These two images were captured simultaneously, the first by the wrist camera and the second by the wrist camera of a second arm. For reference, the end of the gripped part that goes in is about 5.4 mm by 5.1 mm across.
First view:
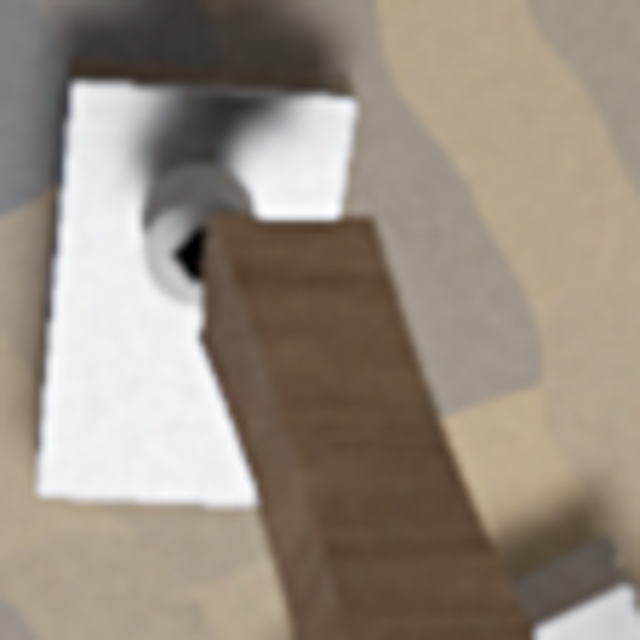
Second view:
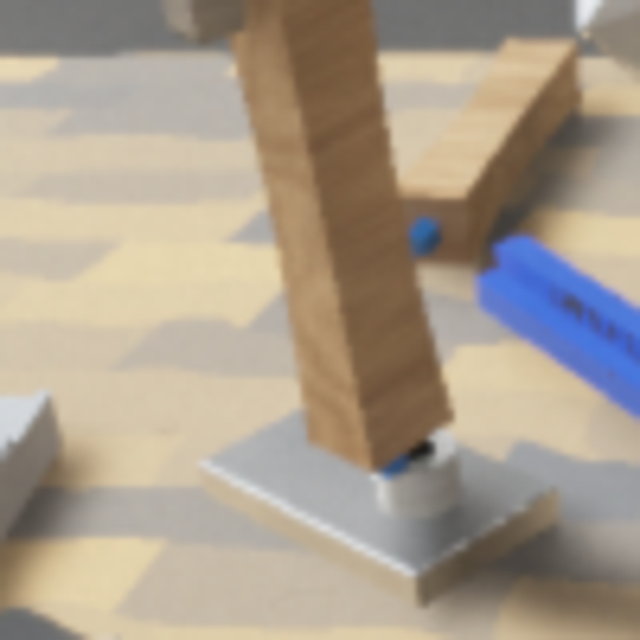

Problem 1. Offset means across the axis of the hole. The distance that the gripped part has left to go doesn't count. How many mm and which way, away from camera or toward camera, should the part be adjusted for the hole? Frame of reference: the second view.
4.8 mm away from the camera.
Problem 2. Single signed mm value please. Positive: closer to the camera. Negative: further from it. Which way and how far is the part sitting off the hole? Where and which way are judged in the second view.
4.8
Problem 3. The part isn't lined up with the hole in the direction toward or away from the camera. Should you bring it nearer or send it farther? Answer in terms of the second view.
Farther
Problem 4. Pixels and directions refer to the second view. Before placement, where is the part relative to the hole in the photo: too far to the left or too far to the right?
It's too far to the left.
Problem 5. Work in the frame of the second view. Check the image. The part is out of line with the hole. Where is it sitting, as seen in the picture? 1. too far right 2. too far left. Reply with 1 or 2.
2
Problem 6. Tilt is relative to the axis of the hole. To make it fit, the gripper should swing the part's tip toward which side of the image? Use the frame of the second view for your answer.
Left
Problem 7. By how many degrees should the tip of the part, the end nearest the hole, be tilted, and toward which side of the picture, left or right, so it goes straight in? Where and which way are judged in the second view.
2.9° to the left
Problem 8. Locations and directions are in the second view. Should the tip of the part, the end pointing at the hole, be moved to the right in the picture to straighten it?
No
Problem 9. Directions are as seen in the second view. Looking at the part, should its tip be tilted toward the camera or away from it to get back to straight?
toward
